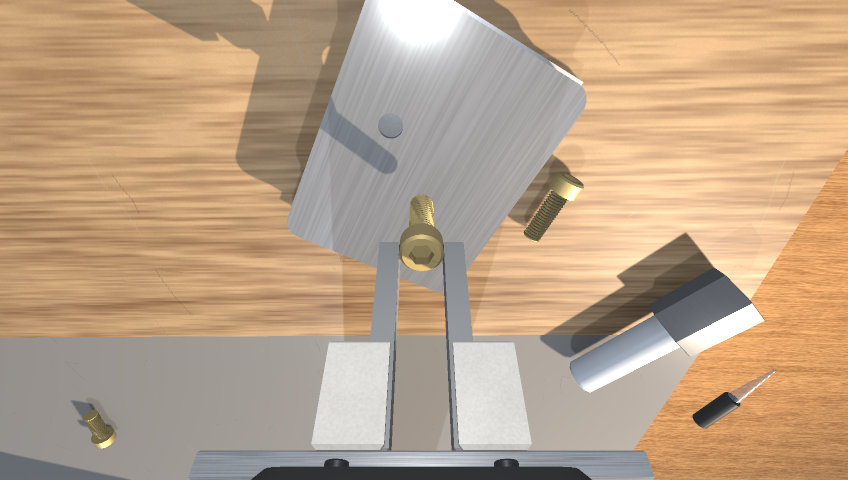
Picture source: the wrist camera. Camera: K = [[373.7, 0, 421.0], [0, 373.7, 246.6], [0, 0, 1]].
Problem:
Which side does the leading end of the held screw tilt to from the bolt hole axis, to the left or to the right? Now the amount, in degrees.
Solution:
0°
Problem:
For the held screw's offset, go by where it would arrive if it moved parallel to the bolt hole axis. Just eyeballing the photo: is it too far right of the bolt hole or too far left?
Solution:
It's too far right.
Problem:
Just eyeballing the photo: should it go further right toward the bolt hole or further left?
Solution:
It should go further left.
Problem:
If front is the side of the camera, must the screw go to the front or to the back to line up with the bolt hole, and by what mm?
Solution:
To the front, 27.4 mm.
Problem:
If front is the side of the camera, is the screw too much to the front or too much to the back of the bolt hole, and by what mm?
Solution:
Too much to the back, 27.4 mm.
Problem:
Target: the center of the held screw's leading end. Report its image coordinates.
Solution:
(421, 204)
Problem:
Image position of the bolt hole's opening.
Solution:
(390, 126)
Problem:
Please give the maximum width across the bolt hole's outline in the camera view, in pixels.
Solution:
26
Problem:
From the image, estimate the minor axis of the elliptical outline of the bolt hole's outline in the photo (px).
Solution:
24
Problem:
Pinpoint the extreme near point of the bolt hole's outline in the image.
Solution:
(391, 113)
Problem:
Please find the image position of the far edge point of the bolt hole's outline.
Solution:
(389, 138)
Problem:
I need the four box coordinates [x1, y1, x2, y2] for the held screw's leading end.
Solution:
[410, 194, 432, 214]
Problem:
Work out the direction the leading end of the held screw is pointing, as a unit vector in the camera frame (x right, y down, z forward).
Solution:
[0.00, -0.56, 0.83]
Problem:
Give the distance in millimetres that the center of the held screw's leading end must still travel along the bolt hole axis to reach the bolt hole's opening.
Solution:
14.4 mm
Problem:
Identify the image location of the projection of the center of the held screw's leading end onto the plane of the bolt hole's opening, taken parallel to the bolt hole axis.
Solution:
(421, 189)
